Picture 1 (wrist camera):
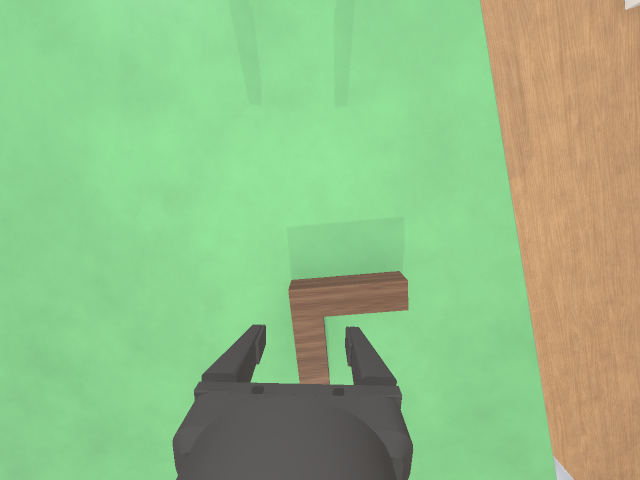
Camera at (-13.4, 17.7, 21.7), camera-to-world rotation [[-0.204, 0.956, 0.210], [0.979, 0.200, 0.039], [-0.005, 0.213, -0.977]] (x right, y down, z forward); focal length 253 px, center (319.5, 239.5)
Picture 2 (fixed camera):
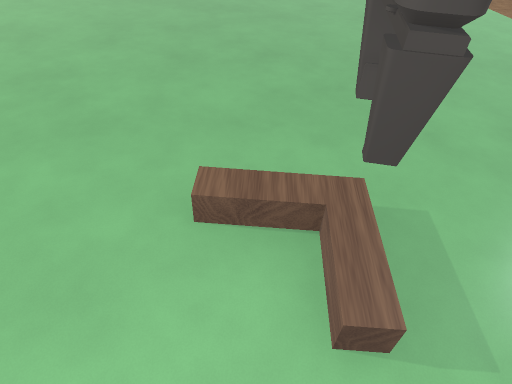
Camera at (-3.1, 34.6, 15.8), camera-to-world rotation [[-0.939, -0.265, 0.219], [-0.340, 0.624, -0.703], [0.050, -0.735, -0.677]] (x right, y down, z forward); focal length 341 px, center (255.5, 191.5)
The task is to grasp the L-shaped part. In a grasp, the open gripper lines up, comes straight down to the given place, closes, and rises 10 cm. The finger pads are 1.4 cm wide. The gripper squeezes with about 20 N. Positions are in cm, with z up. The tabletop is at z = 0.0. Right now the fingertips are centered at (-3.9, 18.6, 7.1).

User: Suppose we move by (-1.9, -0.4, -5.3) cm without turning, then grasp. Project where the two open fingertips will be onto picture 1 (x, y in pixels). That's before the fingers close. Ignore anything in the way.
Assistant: (278, 275) and (339, 277)

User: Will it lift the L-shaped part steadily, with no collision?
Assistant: No.

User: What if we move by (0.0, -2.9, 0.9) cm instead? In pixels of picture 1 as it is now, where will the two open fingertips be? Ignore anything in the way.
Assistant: (216, 333) and (300, 335)

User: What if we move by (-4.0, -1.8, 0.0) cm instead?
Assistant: (247, 271) and (331, 273)
